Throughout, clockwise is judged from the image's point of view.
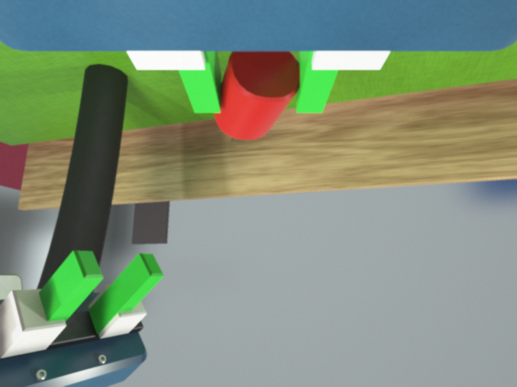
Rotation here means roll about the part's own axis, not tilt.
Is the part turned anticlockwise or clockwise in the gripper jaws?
anticlockwise
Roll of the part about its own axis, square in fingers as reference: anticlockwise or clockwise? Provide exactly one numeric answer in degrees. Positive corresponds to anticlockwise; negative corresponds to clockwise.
5
